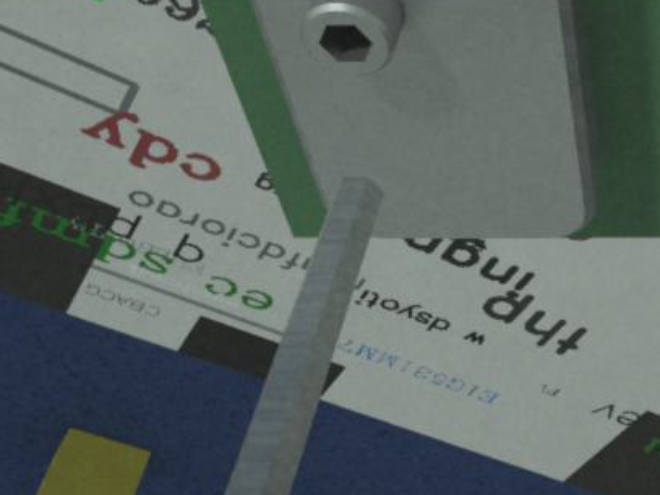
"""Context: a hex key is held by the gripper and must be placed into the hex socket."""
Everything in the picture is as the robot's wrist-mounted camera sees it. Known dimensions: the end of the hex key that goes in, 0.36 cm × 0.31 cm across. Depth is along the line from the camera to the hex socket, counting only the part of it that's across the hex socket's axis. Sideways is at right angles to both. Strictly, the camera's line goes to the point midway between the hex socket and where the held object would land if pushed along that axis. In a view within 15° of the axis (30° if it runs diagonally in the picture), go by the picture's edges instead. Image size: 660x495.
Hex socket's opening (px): x=346, y=43

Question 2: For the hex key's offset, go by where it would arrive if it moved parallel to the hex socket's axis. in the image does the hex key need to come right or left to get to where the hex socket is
left

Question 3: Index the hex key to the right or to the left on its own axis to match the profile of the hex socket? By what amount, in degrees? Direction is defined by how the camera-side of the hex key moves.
0°

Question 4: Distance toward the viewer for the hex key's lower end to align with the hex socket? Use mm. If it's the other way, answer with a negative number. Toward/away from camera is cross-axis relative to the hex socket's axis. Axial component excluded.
4.4
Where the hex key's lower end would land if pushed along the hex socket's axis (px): x=388, y=100
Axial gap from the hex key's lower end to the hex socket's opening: 10.0 mm
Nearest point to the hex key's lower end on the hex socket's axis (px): x=312, y=133

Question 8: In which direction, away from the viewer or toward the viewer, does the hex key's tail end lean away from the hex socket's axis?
Toward

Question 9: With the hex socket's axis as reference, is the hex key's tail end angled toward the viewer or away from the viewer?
Toward
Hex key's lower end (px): x=360, y=191
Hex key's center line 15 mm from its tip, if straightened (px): x=307, y=358
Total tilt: 5°
